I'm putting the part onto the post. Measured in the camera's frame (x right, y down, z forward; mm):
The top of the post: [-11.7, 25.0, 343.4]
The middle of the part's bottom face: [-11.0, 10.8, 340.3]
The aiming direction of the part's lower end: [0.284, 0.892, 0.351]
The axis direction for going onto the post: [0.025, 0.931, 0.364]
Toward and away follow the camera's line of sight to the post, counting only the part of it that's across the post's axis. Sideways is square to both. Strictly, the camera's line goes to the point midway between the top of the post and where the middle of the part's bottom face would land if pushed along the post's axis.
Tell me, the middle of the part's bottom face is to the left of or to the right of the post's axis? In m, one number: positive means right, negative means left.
0.0012
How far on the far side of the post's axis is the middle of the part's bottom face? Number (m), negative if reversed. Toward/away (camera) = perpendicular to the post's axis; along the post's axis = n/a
0.0022
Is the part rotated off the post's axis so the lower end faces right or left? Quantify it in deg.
Right, 15.0°
